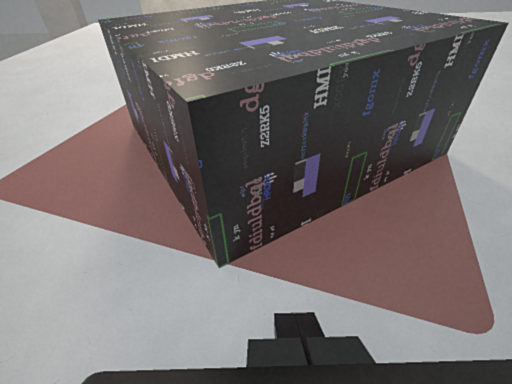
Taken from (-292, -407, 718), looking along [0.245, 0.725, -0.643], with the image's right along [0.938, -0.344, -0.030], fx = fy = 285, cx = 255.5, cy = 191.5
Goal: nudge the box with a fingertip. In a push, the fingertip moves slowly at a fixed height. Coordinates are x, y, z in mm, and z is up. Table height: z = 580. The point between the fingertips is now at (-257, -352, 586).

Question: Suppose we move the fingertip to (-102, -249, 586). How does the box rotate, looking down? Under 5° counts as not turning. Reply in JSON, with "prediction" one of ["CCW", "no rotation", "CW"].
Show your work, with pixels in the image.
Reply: The push goes from (293, 321) to (404, 147).
In the image, it goes mostly up.
The center of mass is at (274, 87). Projected to the push's height, it's at (274, 133).
The push's line passes right of the center of mass.
Pushing up, right of the center of mass, turns it counterclockwise.
Answer: {"prediction": "CCW"}

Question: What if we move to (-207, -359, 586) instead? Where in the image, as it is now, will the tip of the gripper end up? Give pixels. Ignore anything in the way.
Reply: (392, 297)

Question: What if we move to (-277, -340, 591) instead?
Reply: (245, 307)
